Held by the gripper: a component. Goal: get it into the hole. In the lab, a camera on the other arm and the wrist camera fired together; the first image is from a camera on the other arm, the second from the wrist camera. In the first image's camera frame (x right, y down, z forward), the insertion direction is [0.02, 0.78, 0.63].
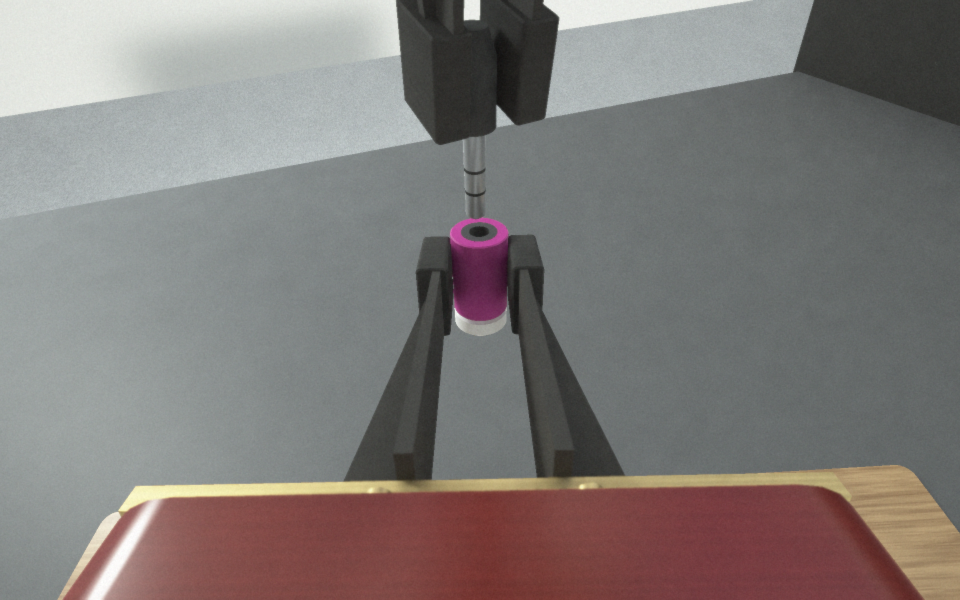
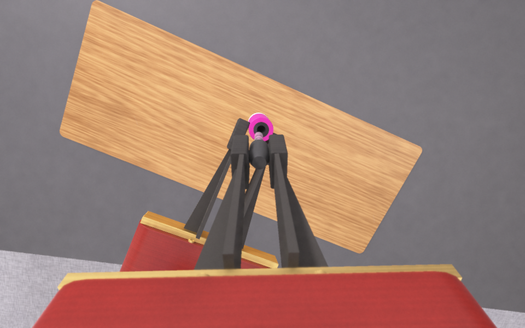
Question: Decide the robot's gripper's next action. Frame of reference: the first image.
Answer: Swing the component's rear end 7 deg away from the camera, pivoting on its tip. Shift the component 0.9 mm right and 3.8 mm away from the camera. Then push it straight in.
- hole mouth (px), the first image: x=479, y=231
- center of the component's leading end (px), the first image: x=475, y=215
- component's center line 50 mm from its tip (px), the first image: x=471, y=49
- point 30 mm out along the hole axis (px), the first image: x=477, y=144
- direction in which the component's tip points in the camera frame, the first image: [0.02, 0.70, 0.71]
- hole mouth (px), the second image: x=261, y=129
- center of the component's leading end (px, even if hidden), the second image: x=258, y=135
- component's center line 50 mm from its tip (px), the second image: x=259, y=159
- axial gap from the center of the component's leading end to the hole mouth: 8.4 mm
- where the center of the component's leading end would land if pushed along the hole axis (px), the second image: x=258, y=133
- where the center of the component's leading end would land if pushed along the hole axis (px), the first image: x=476, y=237
